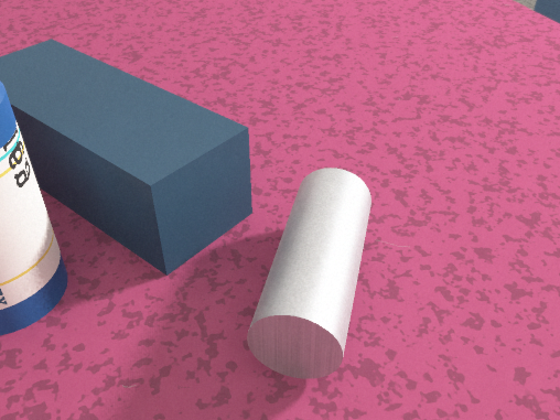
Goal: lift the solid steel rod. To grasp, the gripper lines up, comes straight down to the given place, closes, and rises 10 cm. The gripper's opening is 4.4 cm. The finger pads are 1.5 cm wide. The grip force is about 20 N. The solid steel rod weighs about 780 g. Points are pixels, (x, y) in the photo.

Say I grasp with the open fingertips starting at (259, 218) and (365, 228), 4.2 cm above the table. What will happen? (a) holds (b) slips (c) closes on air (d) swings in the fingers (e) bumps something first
c
